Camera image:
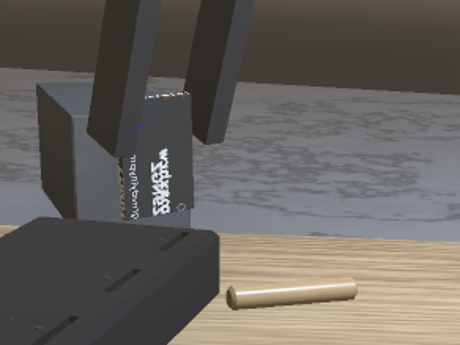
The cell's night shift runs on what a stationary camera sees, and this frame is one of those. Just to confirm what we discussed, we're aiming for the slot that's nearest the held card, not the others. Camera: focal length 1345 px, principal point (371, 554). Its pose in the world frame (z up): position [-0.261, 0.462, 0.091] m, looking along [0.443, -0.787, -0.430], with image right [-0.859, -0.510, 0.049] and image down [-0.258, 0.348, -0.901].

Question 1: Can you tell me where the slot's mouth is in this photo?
(174, 241)

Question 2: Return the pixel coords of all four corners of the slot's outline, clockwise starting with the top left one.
(158, 250), (182, 232), (190, 232), (166, 250)

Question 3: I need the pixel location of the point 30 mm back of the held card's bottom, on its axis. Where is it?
(153, 104)

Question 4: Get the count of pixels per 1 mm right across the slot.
3.5

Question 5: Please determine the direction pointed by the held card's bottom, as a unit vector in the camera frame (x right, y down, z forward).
[-0.03, 0.88, 0.47]

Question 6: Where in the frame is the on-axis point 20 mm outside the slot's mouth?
(173, 169)

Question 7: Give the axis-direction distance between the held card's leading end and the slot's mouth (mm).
7 mm

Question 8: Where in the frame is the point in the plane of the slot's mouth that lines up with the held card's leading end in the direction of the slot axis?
(158, 239)

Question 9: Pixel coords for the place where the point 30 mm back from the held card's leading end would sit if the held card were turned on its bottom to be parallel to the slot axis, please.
(156, 103)

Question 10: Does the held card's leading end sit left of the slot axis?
Yes

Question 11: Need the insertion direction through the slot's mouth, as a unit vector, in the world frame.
[0.00, 0.00, -1.00]

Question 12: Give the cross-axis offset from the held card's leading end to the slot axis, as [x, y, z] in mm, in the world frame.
[-4.4, -1.6, 0.0]

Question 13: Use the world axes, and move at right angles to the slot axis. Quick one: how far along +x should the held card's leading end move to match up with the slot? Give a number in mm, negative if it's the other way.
-4

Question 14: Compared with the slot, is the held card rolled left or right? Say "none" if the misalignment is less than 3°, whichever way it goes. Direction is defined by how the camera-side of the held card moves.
Left

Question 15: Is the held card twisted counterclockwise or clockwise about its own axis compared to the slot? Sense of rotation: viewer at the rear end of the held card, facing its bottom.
Clockwise

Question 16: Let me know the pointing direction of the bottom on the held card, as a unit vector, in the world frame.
[0.01, -0.04, -1.00]

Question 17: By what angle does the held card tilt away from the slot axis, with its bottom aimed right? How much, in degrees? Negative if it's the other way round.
1
